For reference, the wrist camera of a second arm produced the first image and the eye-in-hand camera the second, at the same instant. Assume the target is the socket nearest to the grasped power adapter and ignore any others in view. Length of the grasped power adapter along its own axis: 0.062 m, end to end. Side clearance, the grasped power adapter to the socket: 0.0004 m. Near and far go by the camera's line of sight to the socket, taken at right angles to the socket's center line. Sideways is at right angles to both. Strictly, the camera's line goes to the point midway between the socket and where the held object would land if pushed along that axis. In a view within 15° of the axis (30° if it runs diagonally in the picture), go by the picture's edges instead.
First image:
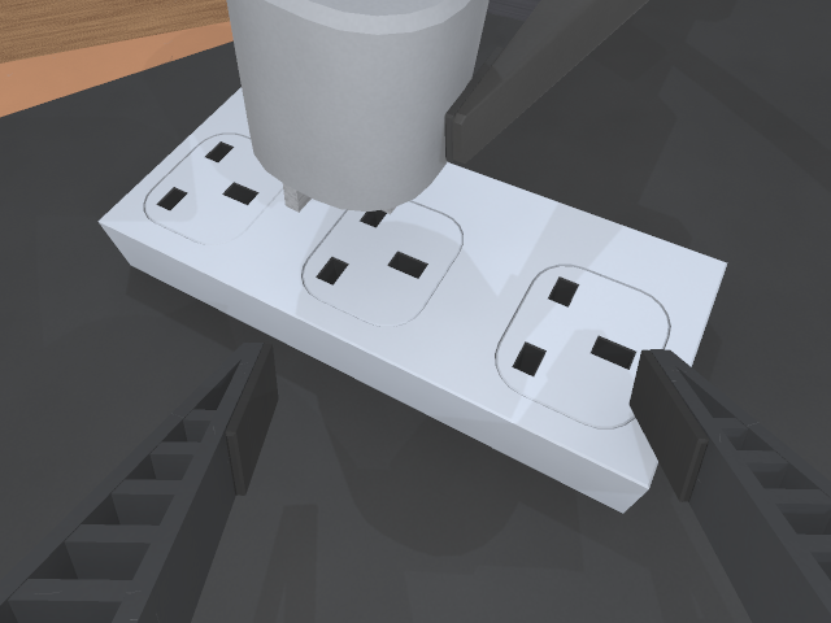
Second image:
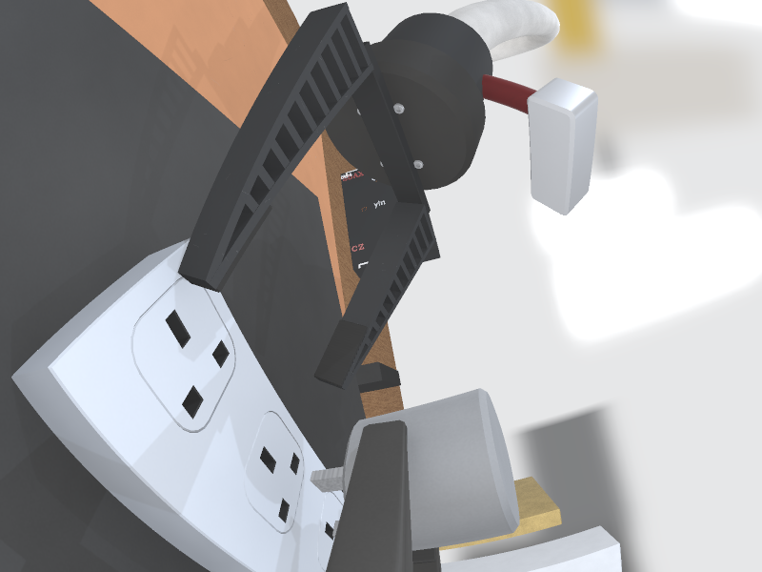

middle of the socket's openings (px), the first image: (383, 254)
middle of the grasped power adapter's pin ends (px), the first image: (355, 191)
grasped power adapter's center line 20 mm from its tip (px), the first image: (357, 131)
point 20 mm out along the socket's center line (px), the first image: (376, 204)
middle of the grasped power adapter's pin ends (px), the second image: (327, 492)
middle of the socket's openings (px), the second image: (278, 472)
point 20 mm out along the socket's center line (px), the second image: (328, 468)
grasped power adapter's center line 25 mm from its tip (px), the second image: (392, 483)
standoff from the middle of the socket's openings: 16.0 mm
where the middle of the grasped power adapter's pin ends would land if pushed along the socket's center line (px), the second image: (287, 495)
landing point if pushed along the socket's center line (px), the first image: (362, 231)

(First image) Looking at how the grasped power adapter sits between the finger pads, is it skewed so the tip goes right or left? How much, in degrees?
9.9° left

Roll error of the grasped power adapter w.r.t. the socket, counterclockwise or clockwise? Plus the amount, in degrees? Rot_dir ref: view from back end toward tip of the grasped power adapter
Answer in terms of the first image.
0.1° counterclockwise

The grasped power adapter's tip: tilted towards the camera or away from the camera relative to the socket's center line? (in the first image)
away

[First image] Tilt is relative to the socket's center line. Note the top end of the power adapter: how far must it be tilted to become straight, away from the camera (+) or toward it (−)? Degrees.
2.5°

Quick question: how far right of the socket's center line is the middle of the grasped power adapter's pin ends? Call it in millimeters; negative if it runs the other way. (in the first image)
-4.8

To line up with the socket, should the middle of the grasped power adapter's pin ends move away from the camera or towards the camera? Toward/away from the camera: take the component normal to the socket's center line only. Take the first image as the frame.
towards

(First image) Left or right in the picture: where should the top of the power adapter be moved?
Left
